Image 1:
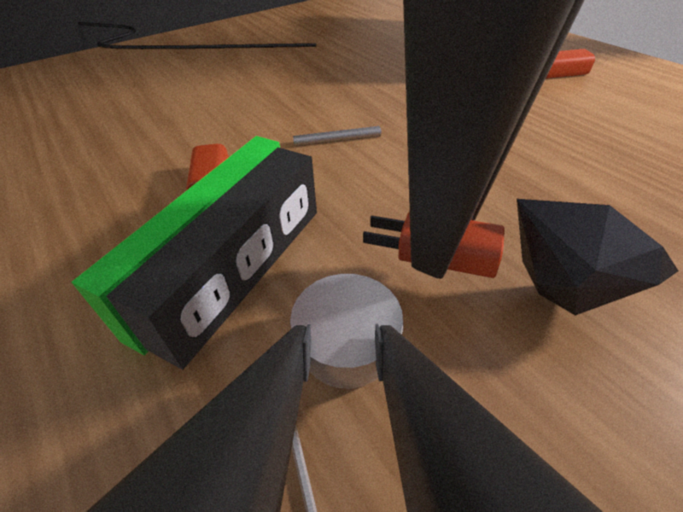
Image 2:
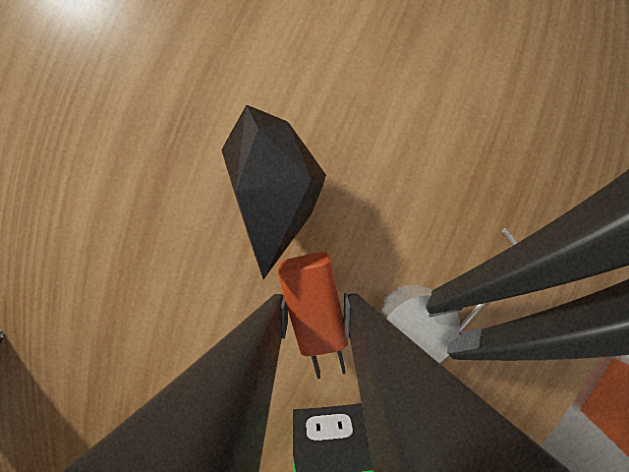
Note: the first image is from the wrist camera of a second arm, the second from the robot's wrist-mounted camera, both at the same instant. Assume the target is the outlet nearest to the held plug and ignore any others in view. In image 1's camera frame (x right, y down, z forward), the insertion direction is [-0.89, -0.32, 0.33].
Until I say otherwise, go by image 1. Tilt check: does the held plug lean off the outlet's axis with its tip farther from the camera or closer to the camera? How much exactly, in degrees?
4.4 deg closer
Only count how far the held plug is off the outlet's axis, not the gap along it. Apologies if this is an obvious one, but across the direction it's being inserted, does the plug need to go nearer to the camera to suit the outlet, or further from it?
further
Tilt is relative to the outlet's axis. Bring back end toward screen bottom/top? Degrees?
Toward screen bottom, 8.1°
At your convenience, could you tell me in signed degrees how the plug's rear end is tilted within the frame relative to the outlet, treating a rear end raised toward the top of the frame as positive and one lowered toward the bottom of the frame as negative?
+8.1°
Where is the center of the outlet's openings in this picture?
[295, 210]
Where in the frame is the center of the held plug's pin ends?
[366, 228]
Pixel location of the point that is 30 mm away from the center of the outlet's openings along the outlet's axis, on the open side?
[344, 226]
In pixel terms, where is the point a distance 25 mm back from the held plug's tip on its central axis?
[418, 237]
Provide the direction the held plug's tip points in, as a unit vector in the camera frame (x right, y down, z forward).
[-0.95, -0.19, 0.27]
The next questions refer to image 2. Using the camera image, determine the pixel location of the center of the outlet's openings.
[329, 426]
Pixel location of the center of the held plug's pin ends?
[331, 373]
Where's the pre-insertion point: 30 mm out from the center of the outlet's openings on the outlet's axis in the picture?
[326, 387]
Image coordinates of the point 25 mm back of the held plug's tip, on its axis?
[321, 332]
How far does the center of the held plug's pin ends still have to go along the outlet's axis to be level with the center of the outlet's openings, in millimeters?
43.6 mm
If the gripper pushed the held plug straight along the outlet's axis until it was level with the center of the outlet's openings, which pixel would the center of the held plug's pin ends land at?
[334, 432]
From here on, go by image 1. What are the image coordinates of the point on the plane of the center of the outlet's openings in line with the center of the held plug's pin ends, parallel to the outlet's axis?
[291, 204]
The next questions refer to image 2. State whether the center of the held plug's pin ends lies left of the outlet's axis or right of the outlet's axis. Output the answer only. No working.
Right
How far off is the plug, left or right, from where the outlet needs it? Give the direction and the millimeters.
2.9 mm right
